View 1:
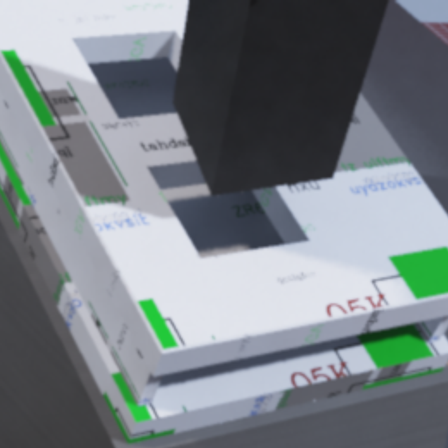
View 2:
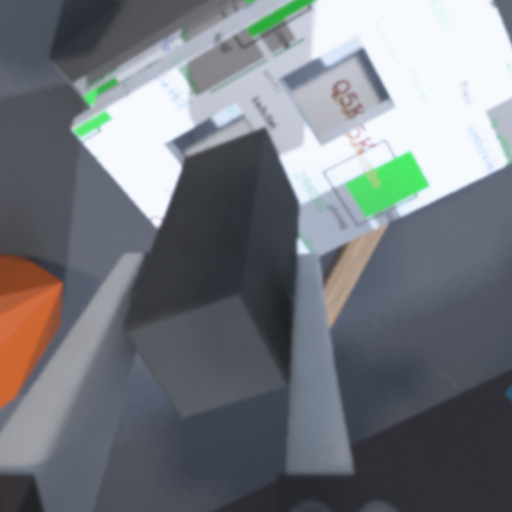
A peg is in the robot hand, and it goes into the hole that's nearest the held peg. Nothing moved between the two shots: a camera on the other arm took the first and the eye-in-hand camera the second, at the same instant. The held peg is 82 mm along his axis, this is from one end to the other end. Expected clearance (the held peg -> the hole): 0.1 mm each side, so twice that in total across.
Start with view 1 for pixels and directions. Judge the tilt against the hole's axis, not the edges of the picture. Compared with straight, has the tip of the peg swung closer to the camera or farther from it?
farther

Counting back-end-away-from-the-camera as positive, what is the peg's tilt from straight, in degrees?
-6 degrees

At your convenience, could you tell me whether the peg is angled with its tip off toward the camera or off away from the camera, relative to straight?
Away

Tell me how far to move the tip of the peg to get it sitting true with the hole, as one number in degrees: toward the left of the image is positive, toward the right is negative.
6°

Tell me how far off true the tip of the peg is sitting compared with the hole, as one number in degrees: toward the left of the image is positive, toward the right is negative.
-6°

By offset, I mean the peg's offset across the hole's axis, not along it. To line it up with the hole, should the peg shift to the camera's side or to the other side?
the camera's side

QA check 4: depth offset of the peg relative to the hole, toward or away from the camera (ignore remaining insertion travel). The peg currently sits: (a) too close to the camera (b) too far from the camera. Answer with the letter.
b

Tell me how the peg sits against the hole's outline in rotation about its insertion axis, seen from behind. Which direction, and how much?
Clockwise, 8 degrees

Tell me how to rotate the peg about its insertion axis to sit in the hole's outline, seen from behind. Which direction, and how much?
Counterclockwise, 8 degrees

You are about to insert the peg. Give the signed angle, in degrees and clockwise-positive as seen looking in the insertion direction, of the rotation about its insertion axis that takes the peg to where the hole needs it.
-8°

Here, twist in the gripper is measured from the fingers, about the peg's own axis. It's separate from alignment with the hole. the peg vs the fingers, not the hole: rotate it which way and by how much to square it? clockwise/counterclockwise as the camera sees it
clockwise, 22°

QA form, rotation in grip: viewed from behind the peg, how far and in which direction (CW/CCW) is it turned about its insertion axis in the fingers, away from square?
22° CCW

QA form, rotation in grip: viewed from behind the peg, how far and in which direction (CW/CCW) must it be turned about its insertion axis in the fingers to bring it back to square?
22° CW
